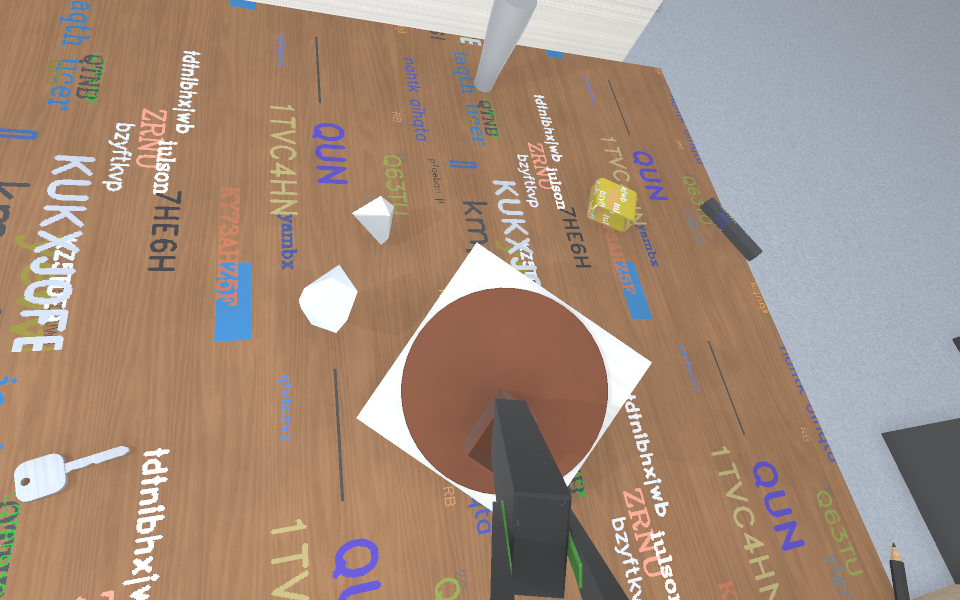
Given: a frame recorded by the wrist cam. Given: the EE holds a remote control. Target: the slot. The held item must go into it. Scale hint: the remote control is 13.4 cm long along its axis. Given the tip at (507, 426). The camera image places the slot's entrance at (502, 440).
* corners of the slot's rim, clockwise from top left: (503, 403), (536, 425), (500, 478), (467, 455)
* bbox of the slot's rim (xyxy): [467, 403, 536, 478]
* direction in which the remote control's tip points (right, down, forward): [-0.01, 0.01, 1.00]
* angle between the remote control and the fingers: 1 degree
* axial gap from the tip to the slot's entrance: 5 mm
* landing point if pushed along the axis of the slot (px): (507, 423)
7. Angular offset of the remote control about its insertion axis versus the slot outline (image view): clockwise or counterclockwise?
counterclockwise
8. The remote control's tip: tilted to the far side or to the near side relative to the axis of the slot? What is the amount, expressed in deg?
0 degrees
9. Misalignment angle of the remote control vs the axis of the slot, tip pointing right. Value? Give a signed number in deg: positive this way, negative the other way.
0
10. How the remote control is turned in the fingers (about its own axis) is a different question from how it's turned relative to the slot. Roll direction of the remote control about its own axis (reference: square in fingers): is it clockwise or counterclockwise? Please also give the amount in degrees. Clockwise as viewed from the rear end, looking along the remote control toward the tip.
clockwise, 4 degrees
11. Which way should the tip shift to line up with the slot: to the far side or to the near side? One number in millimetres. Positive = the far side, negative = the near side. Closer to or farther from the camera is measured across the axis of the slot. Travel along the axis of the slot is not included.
9
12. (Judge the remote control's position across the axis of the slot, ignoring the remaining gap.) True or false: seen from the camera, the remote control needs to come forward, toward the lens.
False
